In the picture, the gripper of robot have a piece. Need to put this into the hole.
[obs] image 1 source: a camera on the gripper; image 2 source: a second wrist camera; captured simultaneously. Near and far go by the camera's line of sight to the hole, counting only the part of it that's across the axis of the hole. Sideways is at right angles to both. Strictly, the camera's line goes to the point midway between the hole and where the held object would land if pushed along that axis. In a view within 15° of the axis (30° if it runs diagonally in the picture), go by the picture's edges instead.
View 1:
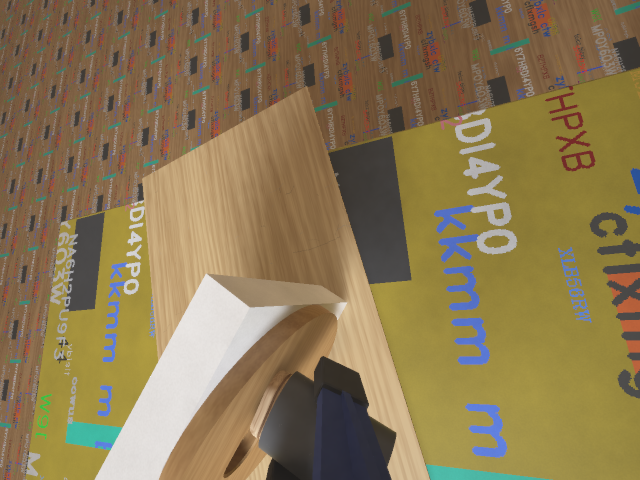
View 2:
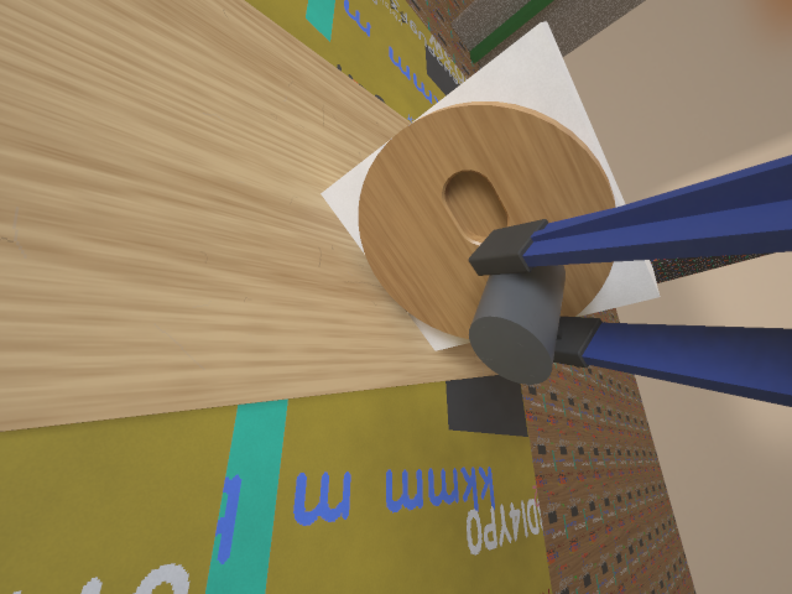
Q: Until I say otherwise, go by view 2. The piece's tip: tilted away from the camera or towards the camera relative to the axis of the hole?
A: towards
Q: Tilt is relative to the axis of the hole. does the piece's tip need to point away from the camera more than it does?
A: yes
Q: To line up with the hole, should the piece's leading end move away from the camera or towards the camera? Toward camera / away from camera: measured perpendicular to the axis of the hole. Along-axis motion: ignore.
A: towards
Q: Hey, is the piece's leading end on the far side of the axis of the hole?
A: yes
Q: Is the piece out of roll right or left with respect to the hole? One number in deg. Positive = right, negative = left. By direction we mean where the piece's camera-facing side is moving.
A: 0
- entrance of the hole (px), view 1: (248, 442)
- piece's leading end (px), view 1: (267, 399)
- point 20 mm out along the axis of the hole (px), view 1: (278, 474)
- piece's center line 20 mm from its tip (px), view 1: (305, 426)
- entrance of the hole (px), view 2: (475, 209)
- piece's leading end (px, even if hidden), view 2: (533, 258)
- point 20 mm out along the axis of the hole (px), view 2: (463, 229)
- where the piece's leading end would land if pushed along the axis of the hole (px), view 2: (533, 256)
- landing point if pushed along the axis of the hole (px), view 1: (264, 397)
